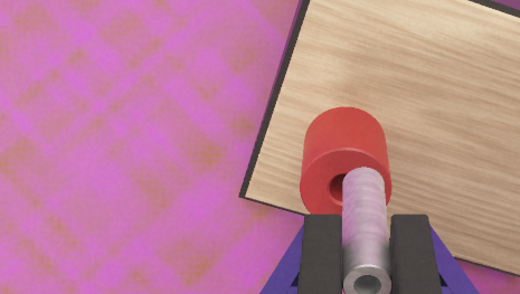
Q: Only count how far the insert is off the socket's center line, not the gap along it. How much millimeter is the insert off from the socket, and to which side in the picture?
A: 3 mm to the right
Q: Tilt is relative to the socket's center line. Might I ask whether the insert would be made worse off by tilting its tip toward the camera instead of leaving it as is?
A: Yes
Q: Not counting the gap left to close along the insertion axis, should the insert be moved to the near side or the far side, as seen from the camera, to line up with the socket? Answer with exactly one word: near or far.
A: far
